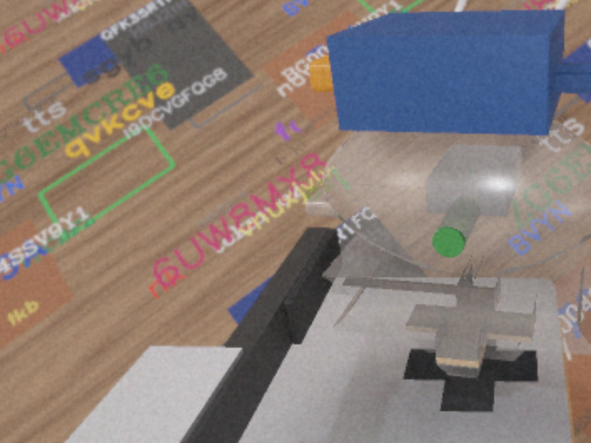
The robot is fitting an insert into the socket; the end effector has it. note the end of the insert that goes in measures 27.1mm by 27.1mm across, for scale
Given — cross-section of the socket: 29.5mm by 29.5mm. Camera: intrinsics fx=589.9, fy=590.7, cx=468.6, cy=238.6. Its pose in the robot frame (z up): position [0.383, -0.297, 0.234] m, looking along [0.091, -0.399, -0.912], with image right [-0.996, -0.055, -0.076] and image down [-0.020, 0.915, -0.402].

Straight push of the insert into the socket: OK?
Not yet. Roll the insert 8° anticlockwise, as seen from its rear end. Then guide it straight in.

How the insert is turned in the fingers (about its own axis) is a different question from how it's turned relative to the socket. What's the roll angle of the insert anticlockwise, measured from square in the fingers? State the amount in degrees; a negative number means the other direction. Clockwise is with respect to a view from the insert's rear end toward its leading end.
-8

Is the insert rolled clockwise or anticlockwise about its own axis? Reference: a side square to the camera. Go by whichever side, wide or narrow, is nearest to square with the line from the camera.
Clockwise

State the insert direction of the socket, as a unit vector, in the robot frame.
[-0.01, 0.63, -0.78]

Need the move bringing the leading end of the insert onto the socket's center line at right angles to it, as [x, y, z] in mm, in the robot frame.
[0.4, 0.2, 0.2]

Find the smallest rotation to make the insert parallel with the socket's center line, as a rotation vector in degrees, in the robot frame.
[0, 0, 0]

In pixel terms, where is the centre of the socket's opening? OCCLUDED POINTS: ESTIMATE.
[471, 364]

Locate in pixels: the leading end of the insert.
[472, 348]

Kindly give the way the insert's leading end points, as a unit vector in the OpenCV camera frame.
[0.04, 0.89, 0.46]

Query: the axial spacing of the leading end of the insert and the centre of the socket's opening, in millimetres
4.4 mm

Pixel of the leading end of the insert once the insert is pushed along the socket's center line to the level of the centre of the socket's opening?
[473, 363]

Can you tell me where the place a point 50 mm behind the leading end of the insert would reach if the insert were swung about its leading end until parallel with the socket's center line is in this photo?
[462, 128]

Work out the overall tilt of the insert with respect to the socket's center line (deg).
0°
